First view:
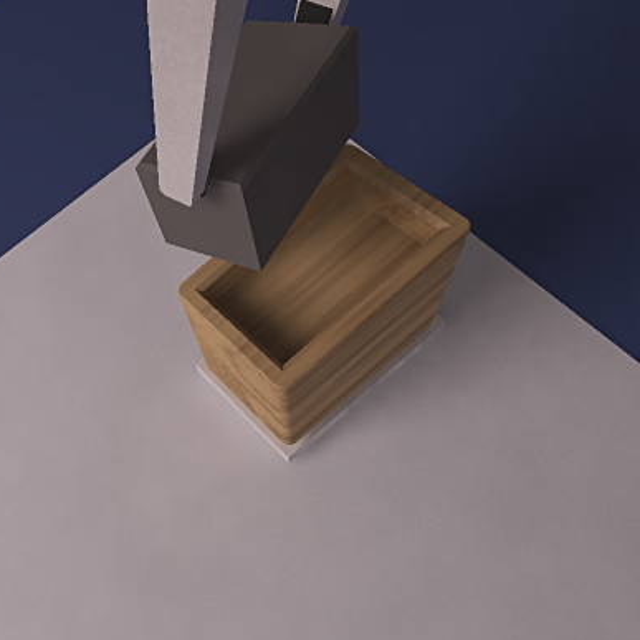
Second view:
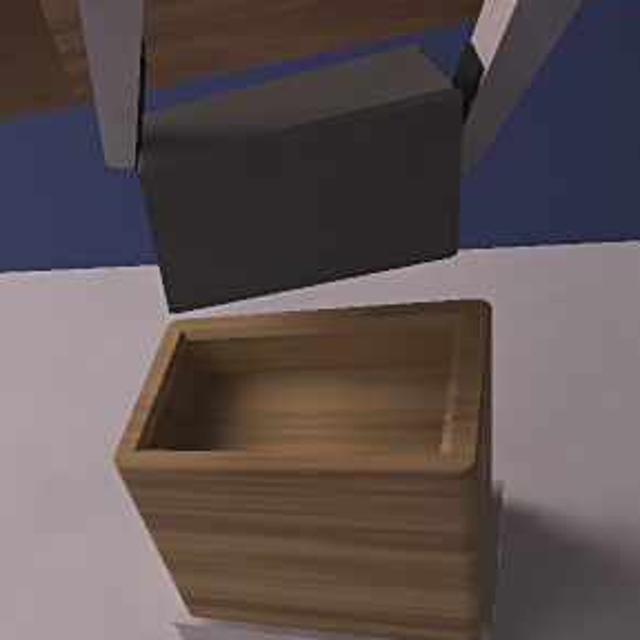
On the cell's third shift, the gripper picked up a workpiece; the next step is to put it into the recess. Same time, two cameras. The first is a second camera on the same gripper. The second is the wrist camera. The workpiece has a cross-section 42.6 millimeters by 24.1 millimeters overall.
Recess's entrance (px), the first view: [316, 258]
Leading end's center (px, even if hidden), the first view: [261, 187]
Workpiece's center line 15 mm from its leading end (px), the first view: [250, 131]
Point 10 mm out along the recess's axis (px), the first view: [316, 233]
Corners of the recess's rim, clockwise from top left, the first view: [202, 288], [346, 163], [440, 226], [282, 362]
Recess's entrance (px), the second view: [296, 383]
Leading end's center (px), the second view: [299, 255]
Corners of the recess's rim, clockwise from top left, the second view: [186, 334], [456, 318], [439, 446], [144, 444]
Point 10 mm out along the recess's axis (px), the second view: [285, 335]
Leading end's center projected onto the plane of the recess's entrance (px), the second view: [311, 317]
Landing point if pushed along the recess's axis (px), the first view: [265, 221]

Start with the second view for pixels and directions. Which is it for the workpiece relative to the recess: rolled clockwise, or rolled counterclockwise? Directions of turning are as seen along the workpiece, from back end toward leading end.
Counterclockwise

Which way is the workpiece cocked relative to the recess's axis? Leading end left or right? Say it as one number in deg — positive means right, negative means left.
-4.9

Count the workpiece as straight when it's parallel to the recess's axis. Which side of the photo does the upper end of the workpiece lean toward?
The right.

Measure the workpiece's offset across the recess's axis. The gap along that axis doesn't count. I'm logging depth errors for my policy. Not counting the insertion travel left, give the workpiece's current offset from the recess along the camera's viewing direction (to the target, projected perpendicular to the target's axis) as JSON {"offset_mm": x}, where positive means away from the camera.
{"offset_mm": 15}

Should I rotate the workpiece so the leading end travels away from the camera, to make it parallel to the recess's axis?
Yes

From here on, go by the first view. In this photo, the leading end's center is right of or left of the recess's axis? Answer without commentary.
Left

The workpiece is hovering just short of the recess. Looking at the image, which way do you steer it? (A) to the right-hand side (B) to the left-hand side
A
